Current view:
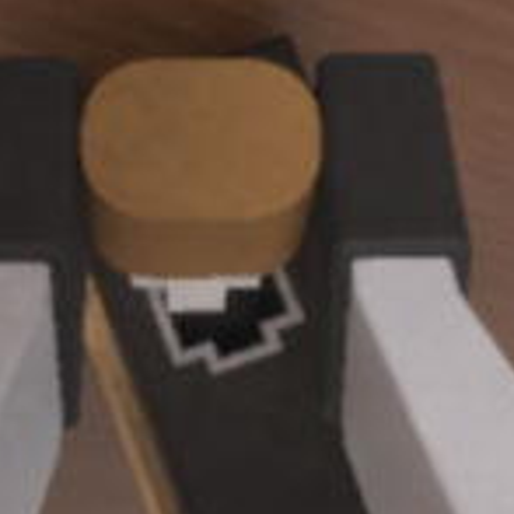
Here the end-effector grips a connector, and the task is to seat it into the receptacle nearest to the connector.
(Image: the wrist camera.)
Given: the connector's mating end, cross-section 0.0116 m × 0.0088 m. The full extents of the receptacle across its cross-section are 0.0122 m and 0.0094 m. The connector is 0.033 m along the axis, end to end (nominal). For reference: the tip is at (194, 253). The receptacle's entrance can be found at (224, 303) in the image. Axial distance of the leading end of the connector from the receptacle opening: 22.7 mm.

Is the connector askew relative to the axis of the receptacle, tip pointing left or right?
left
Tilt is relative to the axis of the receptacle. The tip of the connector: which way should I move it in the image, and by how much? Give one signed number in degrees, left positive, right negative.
-3°
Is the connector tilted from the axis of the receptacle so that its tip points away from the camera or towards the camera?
away
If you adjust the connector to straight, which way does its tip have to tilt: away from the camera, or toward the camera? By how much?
Toward the camera, 7 degrees
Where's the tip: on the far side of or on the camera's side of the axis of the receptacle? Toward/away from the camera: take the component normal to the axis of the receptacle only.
camera's side
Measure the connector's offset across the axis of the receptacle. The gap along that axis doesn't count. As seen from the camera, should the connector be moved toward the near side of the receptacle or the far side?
far
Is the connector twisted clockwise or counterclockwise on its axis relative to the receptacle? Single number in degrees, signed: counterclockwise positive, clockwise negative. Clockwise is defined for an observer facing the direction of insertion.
-20
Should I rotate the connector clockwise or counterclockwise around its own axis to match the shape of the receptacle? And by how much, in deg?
counterclockwise, 20 degrees
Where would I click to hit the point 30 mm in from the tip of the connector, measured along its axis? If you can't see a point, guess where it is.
(200, 150)
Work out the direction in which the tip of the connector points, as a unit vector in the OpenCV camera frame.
[-0.01, 0.30, 0.95]
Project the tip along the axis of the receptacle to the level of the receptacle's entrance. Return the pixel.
(203, 333)
